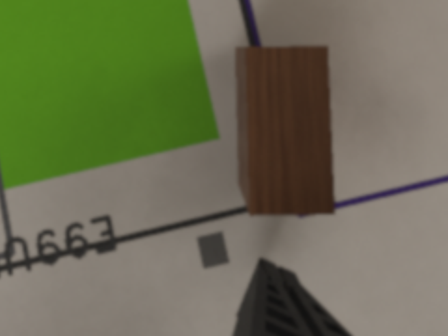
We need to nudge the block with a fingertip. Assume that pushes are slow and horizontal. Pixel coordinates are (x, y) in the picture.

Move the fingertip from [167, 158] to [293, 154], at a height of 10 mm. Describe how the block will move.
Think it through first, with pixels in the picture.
In the picture, it goes mostly right.
The center of mass is at [279, 120]. Projected to the push's height, it's at [274, 117].
The push's line passes below the center of mass.
Pushing right, below the center of mass, turns it counterclockwise.
Answer: It slides, and turns counterclockwise by about 55° (seen from above).
